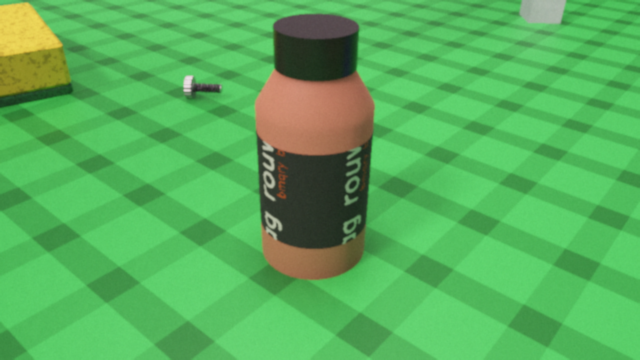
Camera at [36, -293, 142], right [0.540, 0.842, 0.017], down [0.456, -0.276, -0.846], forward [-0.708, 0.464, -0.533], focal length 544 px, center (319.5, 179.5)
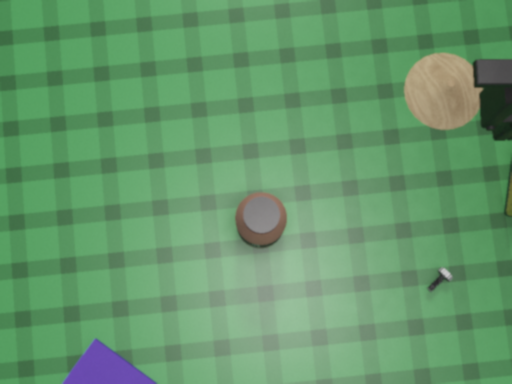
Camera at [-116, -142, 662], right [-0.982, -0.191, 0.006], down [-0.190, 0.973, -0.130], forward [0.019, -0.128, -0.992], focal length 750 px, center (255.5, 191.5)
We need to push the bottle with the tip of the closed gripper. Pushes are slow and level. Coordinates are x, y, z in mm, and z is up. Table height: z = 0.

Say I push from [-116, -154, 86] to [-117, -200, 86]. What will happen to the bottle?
It starts to tip over.
